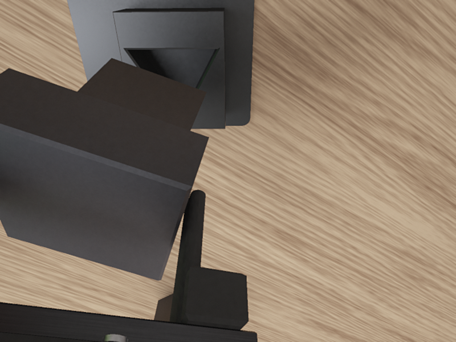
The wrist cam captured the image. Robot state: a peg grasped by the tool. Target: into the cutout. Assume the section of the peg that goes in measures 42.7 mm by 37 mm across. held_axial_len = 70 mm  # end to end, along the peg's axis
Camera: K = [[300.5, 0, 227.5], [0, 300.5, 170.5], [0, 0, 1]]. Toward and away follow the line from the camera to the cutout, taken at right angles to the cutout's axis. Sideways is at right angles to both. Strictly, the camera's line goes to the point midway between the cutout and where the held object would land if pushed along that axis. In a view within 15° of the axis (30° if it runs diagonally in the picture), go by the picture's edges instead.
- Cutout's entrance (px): (174, 76)
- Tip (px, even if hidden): (157, 97)
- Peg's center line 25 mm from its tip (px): (137, 128)
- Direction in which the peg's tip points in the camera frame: [0.16, -0.69, 0.71]
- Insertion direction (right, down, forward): [0.00, -0.52, 0.85]
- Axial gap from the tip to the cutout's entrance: 0.0374 m
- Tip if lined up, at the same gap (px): (162, 96)
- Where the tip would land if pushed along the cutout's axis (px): (170, 76)

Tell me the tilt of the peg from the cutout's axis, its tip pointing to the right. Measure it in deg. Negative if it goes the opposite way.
0

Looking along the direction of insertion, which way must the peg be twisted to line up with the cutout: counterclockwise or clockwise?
counterclockwise

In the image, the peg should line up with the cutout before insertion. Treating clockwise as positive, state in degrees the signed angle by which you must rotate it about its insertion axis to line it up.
-18°

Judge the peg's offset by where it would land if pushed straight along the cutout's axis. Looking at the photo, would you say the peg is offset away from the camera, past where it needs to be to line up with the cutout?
Yes

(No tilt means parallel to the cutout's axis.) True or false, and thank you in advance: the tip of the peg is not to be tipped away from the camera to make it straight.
False

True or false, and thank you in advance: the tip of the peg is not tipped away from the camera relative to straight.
True
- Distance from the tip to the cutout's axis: 0.0023 m
